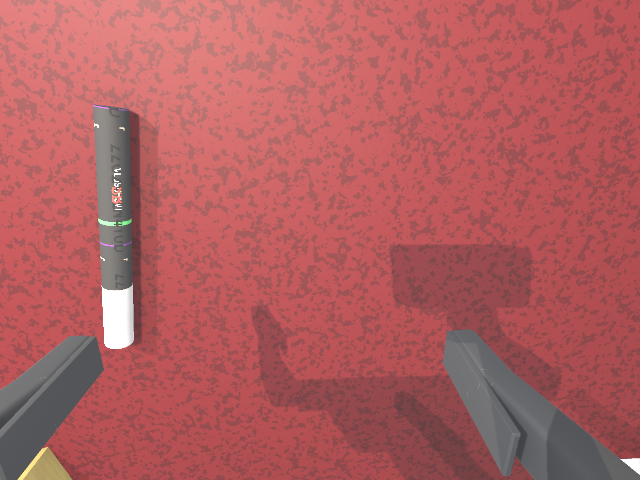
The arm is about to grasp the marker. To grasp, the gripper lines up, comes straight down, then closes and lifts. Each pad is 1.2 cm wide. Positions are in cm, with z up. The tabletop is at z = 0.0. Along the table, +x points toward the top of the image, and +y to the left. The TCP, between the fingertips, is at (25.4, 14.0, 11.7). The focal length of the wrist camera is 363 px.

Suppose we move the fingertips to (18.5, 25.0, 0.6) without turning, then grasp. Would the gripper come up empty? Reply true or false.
false

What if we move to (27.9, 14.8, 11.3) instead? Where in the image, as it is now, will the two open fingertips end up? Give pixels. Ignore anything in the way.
(61, 269) and (422, 266)

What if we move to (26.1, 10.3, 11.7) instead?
(229, 331) and (571, 326)
